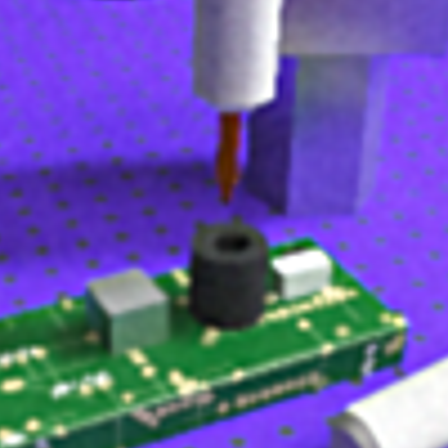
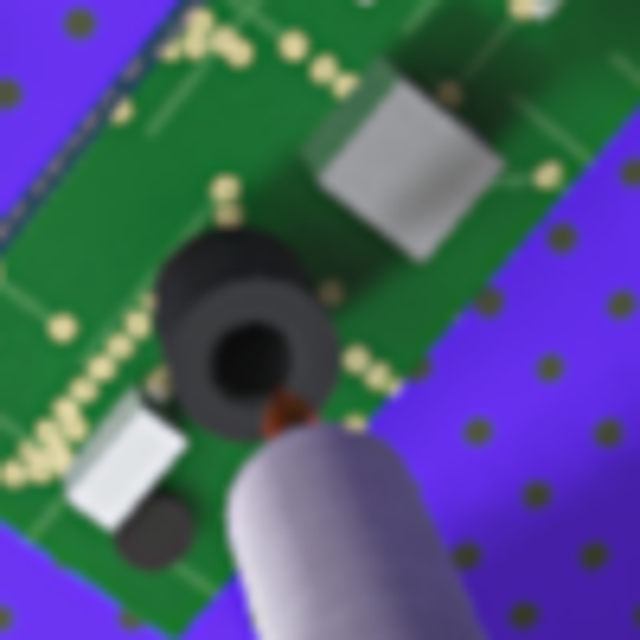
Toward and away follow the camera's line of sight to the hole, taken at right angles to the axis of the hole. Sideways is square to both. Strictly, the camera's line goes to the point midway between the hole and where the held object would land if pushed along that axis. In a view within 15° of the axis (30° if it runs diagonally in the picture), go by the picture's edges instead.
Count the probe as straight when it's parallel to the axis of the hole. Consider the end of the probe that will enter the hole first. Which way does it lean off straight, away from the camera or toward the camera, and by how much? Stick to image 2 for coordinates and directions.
Toward the camera, 2°

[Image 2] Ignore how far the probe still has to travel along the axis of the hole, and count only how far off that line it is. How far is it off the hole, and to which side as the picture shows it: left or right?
0.8 mm to the right
